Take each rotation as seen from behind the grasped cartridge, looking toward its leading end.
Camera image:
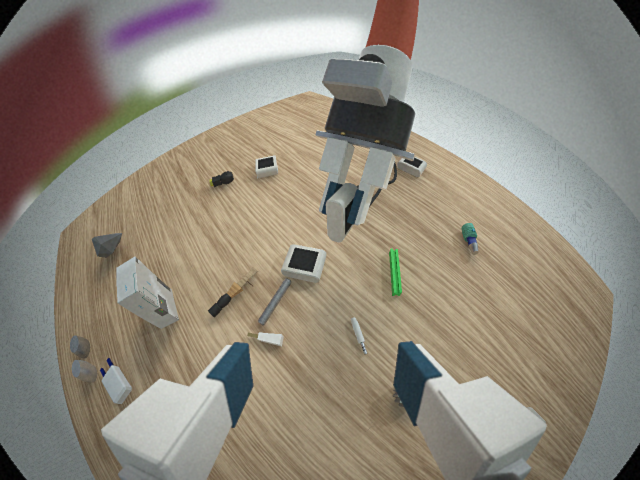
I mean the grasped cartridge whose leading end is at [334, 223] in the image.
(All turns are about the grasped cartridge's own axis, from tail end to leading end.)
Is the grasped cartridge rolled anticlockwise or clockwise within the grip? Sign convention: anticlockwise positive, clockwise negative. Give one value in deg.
-6.2

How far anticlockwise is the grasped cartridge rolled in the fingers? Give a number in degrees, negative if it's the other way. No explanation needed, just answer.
-6.2

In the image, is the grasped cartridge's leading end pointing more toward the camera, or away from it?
Toward
